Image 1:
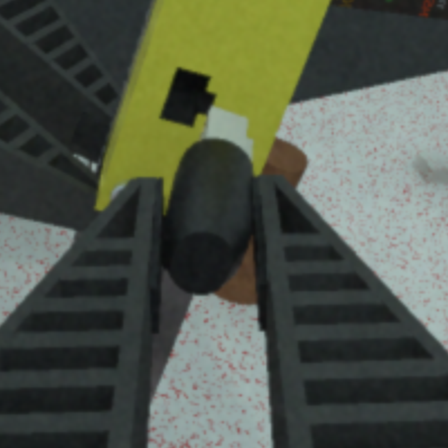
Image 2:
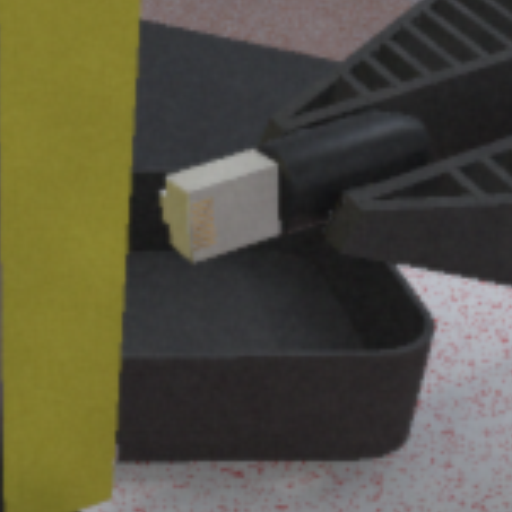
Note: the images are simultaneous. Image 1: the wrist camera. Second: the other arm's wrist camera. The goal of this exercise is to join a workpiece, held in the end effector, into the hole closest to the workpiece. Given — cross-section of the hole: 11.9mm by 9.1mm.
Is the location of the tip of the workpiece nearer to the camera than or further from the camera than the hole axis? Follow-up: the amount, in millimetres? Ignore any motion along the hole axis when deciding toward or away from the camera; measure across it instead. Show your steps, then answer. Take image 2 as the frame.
Image 2: tip at x=178, y=220, hole at x=84, y=288
Image 1: tip at x=217, y=141, hole at x=185, y=97
Let g be the gap along the axis, d the offset away from image 2's camera, and s the offset downward in image 2
s ≈ -6.2 mm
In image 2 it looks 15.8 mm out along the axis: 0.9 g - 0.44 d - 0.01 s = 15.8
In image 1 it looks 7.2 mm out along the axis: 0.5 g + 0.63 d + 0.59 s = 7.2
Solving: g = 18.7 mm, d = 2.4 mm
So: 2.4 mm further

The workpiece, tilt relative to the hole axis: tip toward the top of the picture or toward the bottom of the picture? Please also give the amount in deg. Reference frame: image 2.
4° down

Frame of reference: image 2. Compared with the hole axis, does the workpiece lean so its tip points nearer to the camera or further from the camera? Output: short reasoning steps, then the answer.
Tip at x=178, y=220
30 mm back along its center line: x=352, y=163
If it were straight, that would be at x=336, y=182
The difference has a component of 23.0 px nearer to the camera
At about 4.54 px/mm, that's 23.0 / 4.54 = 5.1 mm
Its rear end leans asin(5.1 / 30) = 10° that way, so its tip points further from the camera
So: further

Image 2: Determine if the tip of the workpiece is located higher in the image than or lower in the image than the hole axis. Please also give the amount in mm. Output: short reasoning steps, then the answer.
Tip at x=178, y=220, hole at x=84, y=288
Gap along the axis ≈ 18.6 mm
Pushed straight in, it lands at x=66, y=246
Its miss has a component of 45.2 px toward the top of the picture
Scale that way ≈ 7.25 px/mm
Offset = 45.2 / 7.25 = 6.2 mm
So: 6.2 mm higher

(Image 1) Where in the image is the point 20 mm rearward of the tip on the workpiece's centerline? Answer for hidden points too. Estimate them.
x=211, y=192

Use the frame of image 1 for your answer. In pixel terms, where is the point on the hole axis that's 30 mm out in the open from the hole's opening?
x=179, y=191

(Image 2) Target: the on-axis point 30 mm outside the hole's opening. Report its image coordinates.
x=260, y=243

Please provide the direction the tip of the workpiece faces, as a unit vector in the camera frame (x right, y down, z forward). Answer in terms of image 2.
[-0.93, 0.30, -0.22]

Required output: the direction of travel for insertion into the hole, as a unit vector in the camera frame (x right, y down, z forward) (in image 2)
[-0.90, 0.22, -0.39]

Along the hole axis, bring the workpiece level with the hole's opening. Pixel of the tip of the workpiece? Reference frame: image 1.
x=217, y=87

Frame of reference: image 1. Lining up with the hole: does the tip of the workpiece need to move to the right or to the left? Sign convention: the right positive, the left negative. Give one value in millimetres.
-6.2

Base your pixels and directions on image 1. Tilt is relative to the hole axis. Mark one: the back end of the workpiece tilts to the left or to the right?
left

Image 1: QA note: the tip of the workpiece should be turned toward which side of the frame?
Left
